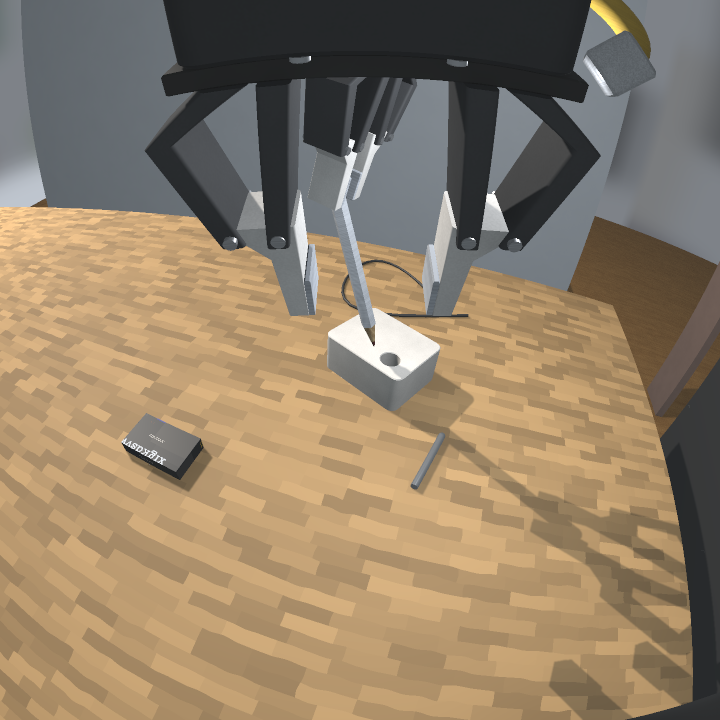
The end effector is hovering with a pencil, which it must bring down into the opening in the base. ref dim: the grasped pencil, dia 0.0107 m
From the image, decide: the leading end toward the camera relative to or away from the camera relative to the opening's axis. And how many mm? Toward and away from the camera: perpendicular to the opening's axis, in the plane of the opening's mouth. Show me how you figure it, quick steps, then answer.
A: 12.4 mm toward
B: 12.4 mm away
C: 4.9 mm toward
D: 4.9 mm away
Leading end at [374, 345], opening at [390, 359]
Gap along the axis ≈ 6.3 mm
Pushed straight in, it lands at [373, 352]
Its miss has a component of 4.2 px away from the camera
Scale that way ≈ 0.85 px/mm
Offset = 4.2 / 0.85 = 4.9 mm
=> D
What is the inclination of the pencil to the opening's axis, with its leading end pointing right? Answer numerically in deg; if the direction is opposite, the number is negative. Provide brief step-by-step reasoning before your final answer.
Leading end at [374, 345]
50 mm back along its center line: [360, 291]
If it were straight, that would be at [381, 290]
The difference has a component of 20.2 px left
At about 1.45 px/mm, that's 20.2 / 1.45 = 13.9 mm
Its top leans asin(13.9 / 50) = 16° that way, so its leading end points right
=> 16
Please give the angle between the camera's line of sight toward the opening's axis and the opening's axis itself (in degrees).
49°
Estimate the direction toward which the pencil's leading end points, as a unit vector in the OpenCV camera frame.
[0.21, 0.73, 0.65]
